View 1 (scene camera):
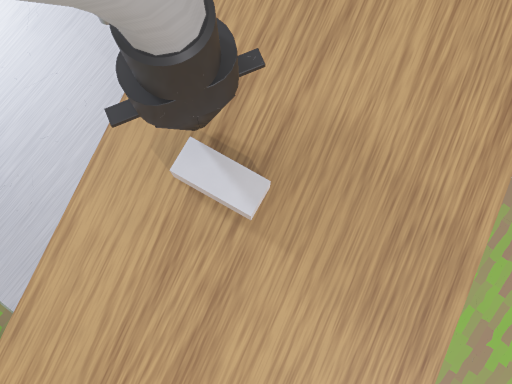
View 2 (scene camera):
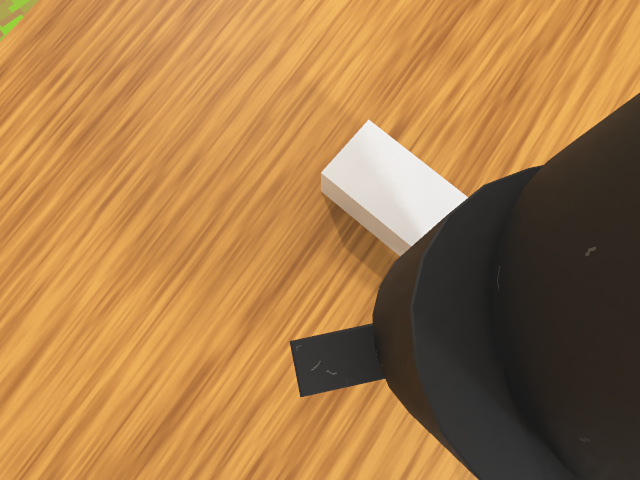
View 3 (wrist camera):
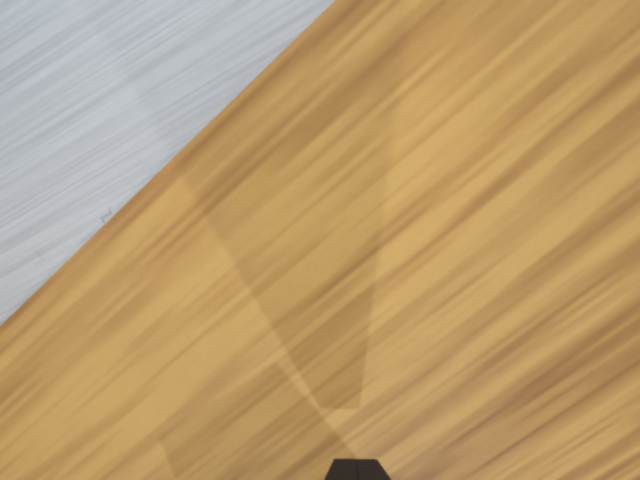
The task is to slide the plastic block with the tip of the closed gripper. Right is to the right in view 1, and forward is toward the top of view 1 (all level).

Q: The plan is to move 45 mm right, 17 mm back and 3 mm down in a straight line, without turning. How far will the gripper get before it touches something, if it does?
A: All the way
